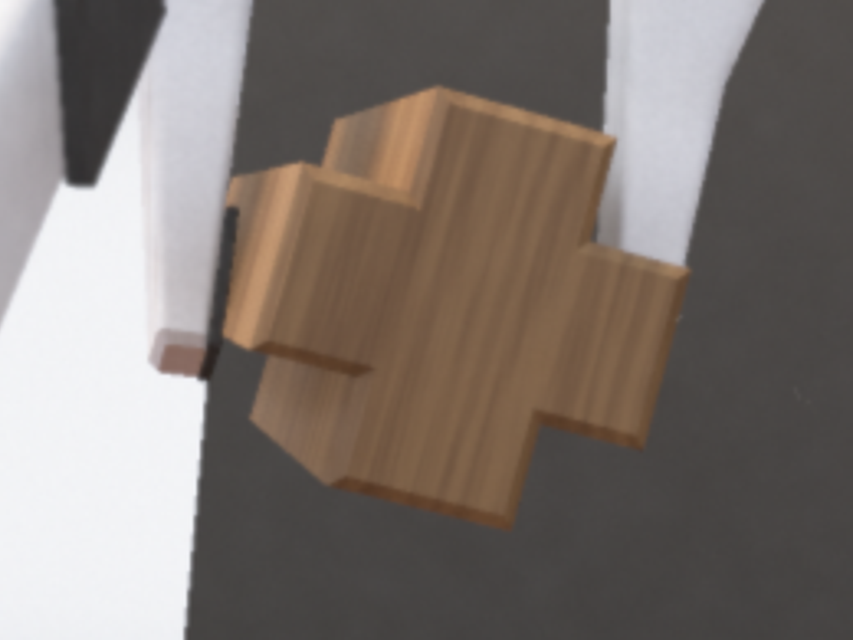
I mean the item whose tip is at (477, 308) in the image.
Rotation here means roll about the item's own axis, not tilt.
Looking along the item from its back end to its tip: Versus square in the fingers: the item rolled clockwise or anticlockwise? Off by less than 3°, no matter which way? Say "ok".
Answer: Anticlockwise

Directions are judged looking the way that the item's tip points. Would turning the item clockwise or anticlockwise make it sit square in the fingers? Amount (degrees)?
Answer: Clockwise, 7°

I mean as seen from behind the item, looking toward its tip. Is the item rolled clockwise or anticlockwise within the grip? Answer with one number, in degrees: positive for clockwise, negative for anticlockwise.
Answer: -7

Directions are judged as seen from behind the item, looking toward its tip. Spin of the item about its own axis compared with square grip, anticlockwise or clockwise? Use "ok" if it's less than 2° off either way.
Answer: Anticlockwise
